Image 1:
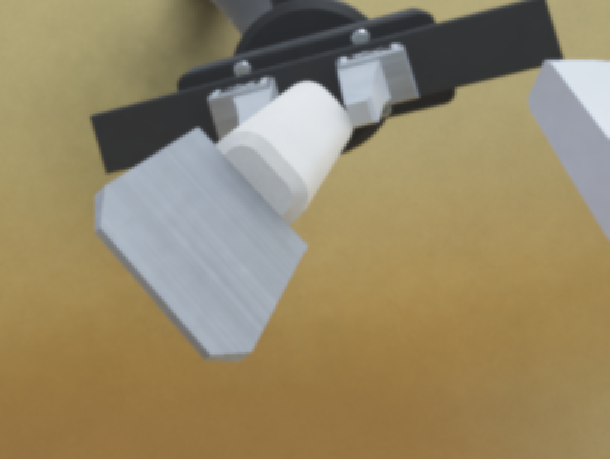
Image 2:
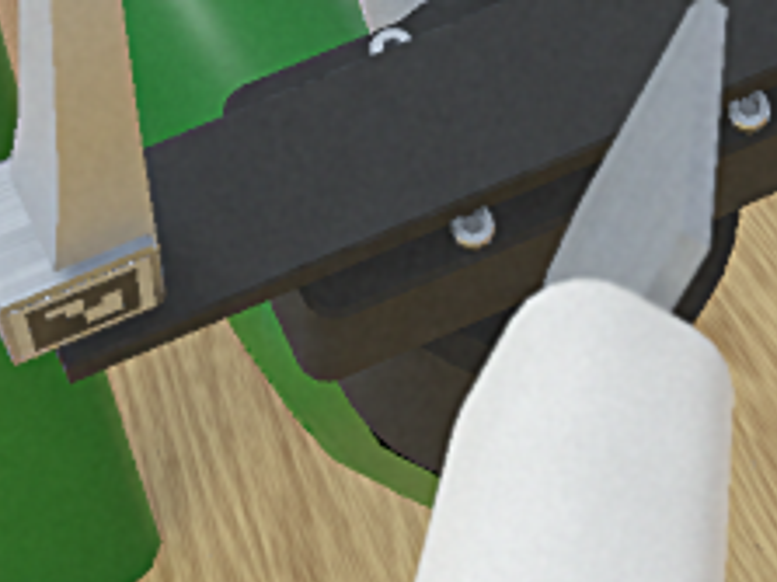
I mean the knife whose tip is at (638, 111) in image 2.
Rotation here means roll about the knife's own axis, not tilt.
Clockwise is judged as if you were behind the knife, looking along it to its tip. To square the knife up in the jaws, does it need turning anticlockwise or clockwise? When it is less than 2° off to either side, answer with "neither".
anticlockwise
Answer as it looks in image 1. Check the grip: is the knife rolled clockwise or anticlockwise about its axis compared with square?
anticlockwise
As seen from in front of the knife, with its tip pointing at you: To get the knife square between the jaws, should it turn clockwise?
yes
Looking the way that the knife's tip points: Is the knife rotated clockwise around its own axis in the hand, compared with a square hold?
yes
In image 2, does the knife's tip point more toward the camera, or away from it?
away
